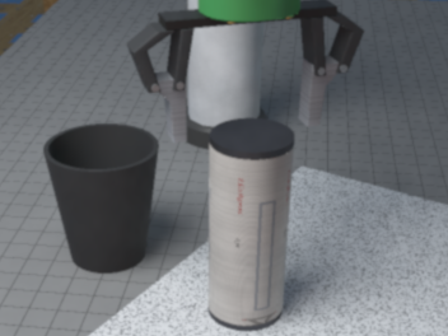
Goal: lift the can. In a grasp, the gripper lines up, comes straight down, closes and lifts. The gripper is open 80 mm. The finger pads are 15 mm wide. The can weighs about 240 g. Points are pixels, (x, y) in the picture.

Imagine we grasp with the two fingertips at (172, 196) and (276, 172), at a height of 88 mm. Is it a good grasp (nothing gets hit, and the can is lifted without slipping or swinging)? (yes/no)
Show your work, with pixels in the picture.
Way in: clear.
The fingers overlap it by 46 mm from their tips.
They only catch its edge, so the first finger pushes it aside.
Answer: no
